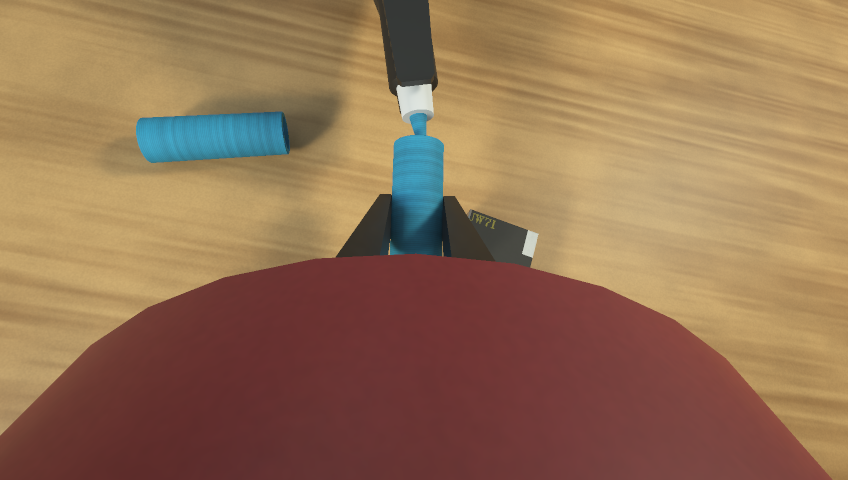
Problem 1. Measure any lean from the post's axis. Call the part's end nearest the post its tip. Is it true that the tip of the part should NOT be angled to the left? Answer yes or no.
no
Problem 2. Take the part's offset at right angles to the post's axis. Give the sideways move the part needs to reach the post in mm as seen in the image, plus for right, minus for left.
+1.0 mm
